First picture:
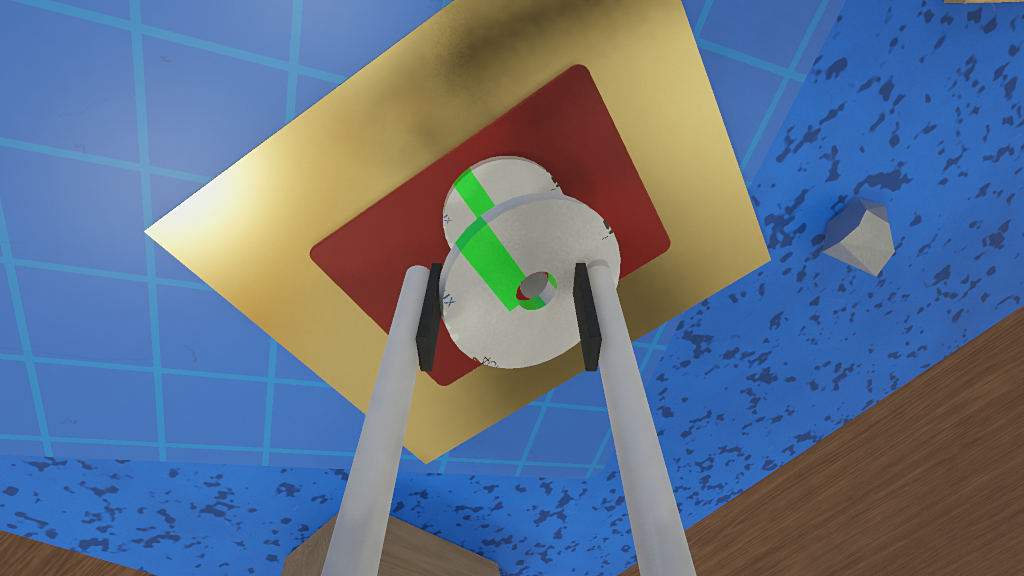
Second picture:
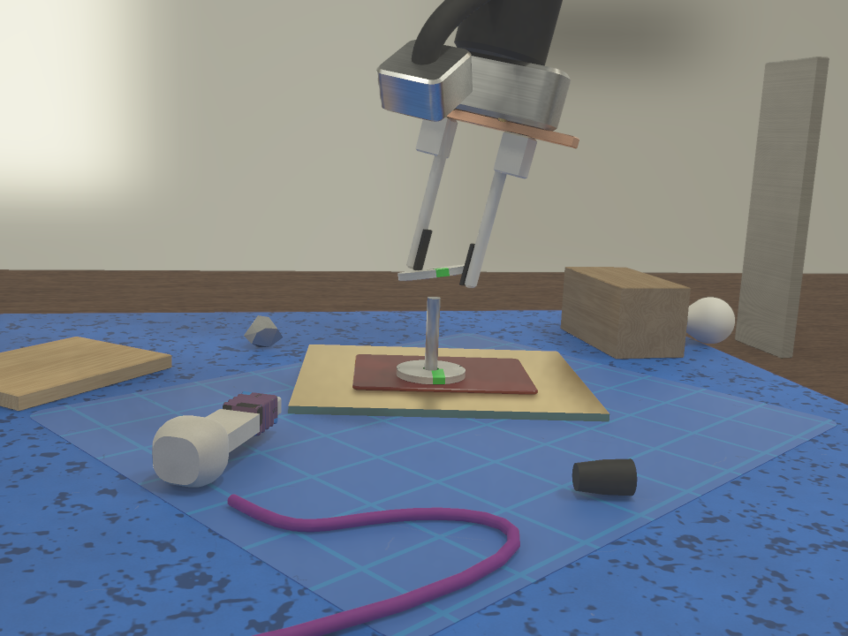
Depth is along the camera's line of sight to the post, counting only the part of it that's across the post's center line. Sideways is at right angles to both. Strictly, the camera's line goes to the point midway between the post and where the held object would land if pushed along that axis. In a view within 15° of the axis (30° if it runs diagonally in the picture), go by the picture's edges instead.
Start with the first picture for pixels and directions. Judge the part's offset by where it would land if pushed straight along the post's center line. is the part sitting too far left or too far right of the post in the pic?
too far left
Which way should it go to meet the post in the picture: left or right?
Right
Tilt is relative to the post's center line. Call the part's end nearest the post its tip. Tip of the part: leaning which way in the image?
Left
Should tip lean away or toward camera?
away
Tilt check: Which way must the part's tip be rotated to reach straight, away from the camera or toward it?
The tip must be rotated 5° away from the camera.
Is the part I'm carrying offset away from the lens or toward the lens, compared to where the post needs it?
It's offset toward the lens.
